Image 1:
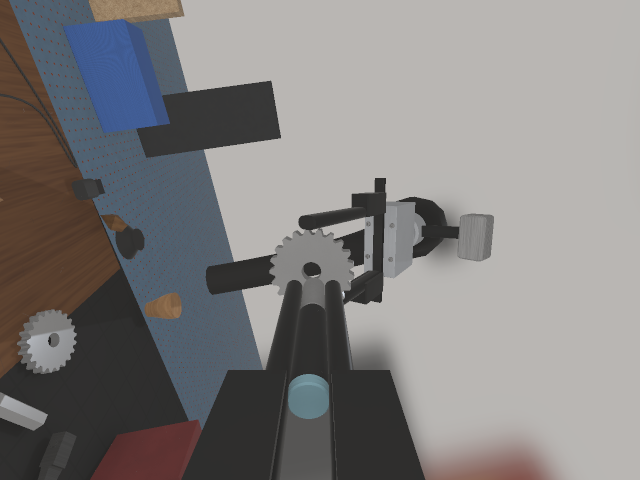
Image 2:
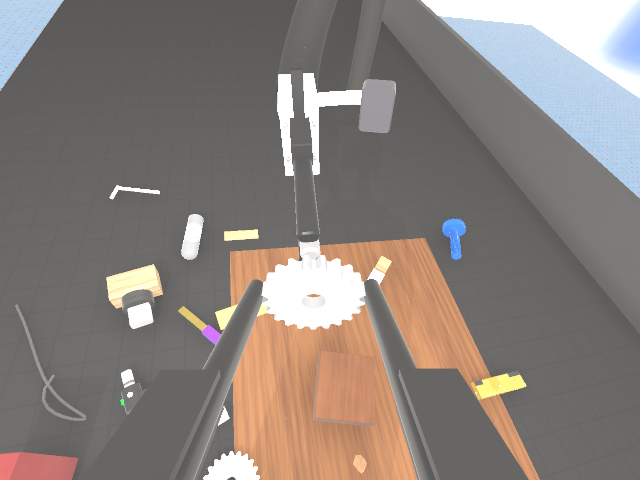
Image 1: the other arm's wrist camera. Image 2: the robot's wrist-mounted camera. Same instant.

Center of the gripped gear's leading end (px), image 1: (311, 271)
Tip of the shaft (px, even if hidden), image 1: (313, 286)
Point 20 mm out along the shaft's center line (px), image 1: (314, 274)
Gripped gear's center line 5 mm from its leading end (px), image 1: (312, 269)
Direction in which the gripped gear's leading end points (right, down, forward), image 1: [-0.09, 0.20, -0.97]
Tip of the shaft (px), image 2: (310, 256)
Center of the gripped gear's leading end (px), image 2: (313, 290)
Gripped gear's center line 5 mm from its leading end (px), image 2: (313, 297)
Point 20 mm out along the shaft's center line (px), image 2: (312, 282)
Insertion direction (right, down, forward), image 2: [-0.08, -0.74, 0.67]
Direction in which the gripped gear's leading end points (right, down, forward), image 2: [-0.02, -0.68, 0.74]
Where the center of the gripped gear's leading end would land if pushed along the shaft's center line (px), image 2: (311, 258)
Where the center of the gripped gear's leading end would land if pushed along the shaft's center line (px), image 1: (310, 285)
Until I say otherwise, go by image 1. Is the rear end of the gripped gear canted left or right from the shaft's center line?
Right
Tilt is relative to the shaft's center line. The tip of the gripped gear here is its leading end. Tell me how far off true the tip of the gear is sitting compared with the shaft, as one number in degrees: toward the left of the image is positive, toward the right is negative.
6°
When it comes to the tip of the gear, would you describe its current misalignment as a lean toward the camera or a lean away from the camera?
Toward
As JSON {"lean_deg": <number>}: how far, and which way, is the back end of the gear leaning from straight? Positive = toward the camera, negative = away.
{"lean_deg": -3}
